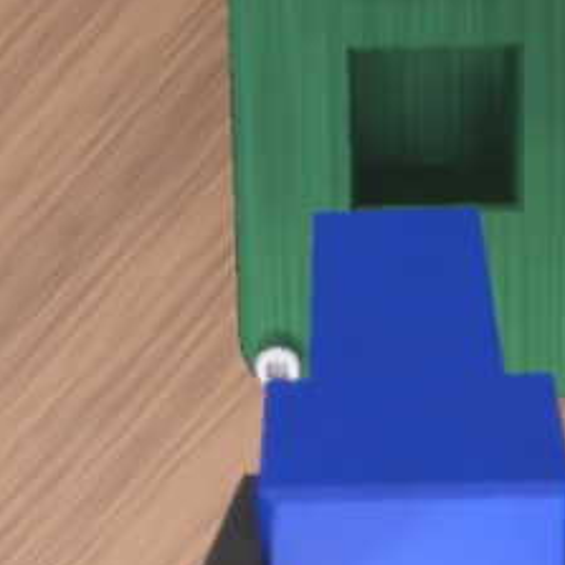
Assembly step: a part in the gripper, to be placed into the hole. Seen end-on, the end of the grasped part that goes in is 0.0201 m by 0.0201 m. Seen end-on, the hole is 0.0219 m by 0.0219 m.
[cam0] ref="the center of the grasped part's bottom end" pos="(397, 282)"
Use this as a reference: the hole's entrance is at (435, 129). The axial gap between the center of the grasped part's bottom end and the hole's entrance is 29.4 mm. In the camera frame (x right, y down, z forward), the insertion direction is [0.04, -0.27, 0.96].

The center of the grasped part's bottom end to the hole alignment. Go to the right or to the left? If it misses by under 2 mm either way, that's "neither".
Right
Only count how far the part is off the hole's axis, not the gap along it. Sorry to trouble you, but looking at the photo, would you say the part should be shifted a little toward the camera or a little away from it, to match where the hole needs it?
toward
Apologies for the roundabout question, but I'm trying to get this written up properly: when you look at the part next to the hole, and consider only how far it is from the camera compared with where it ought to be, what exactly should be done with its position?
Move it closer to the camera
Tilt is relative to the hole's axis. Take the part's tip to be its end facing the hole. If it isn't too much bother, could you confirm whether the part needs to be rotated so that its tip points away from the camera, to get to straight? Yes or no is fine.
Yes
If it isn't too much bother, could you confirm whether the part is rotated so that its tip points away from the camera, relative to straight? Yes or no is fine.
No
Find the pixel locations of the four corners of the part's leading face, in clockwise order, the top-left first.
(319, 215), (472, 210), (473, 347), (324, 351)
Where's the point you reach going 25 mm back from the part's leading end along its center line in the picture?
(403, 377)
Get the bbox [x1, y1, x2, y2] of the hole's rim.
[353, 48, 517, 207]
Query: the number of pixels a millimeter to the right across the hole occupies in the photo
7.4
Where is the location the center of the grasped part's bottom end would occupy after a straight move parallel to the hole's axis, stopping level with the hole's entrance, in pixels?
(391, 216)
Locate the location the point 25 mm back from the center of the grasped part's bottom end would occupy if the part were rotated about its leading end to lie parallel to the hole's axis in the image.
(403, 351)
